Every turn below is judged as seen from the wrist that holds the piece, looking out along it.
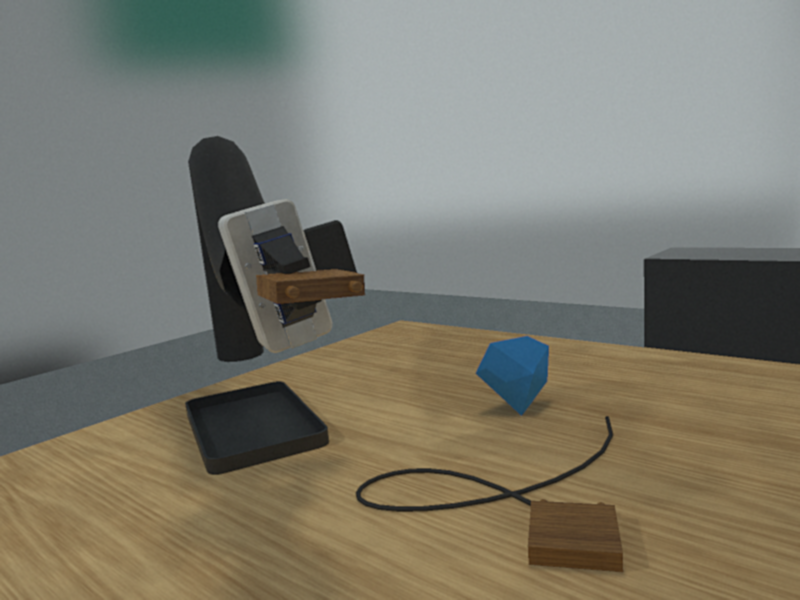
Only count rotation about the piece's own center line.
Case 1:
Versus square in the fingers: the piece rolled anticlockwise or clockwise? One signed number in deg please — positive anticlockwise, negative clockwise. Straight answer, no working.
+15
